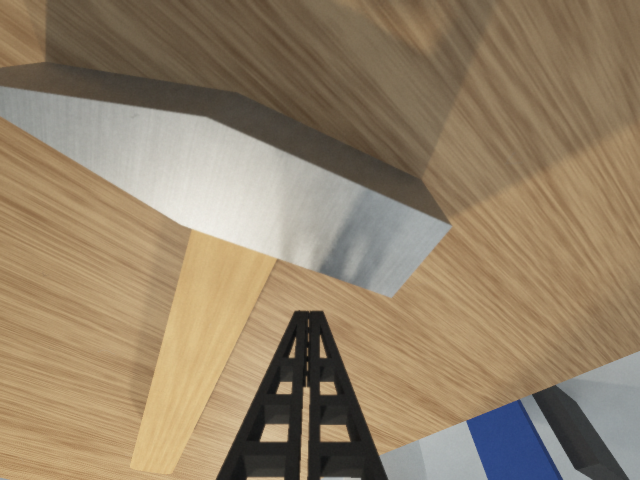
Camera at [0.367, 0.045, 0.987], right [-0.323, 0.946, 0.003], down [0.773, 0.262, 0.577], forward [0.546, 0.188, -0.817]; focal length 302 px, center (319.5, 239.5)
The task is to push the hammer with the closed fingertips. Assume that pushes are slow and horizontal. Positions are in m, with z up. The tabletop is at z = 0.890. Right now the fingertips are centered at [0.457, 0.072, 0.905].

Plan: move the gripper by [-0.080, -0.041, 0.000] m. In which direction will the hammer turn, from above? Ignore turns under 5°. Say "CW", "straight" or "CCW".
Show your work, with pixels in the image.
The push goes from [309, 313] to [245, 55].
In the image, it goes mostly up.
The center of mass is at [259, 215].
The push's line passes right of the center of mass.
Pushing up, right of the center of mass, turns it counterclockwise.
Answer: CCW
